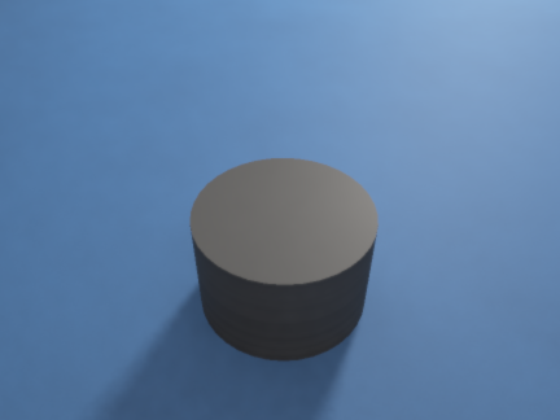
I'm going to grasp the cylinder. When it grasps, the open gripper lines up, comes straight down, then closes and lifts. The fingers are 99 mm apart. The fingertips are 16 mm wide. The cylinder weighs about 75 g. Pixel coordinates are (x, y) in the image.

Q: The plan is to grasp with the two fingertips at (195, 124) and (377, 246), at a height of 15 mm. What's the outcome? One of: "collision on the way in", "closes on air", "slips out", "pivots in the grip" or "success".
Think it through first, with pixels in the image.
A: Way in: a finger hits the cylinder at (375, 209).
Answer: collision on the way in
